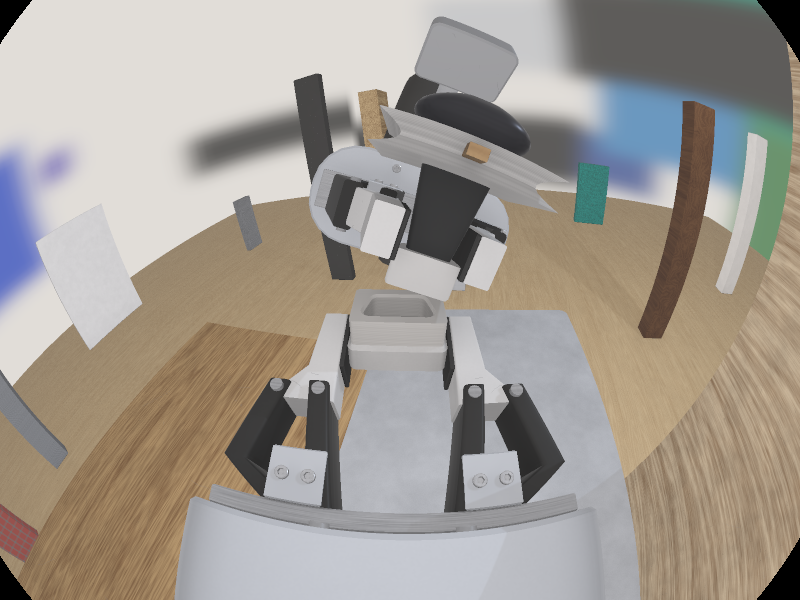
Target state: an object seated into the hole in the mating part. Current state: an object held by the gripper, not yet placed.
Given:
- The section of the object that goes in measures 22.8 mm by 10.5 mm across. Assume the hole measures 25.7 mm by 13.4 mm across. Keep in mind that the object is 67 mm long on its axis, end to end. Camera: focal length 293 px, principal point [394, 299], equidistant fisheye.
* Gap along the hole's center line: 9.7 mm
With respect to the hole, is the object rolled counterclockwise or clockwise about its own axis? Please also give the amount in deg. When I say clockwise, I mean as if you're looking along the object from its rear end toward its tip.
2° clockwise
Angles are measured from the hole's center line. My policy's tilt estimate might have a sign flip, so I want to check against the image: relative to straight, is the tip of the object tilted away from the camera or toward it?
The tip is tilted toward the camera.
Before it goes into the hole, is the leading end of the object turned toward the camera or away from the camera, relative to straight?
toward
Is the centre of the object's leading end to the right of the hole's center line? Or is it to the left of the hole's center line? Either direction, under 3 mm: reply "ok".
Right
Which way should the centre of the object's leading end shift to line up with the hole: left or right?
Left
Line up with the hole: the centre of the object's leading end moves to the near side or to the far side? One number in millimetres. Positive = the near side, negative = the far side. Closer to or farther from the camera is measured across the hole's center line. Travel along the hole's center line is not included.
-3.4
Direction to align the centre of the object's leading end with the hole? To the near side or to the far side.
Far side
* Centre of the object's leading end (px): [415, 287]
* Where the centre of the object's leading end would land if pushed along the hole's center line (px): [414, 310]
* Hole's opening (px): [398, 304]
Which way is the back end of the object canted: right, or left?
It's canted right.
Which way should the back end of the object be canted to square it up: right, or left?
It should be canted left.
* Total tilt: 19°
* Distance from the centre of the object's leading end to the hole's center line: 6.9 mm
